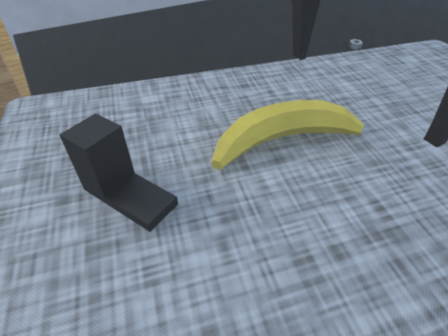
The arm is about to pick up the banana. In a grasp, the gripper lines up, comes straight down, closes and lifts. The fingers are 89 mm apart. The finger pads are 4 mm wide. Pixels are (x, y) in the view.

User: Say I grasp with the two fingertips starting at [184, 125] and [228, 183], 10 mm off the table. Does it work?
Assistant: No.
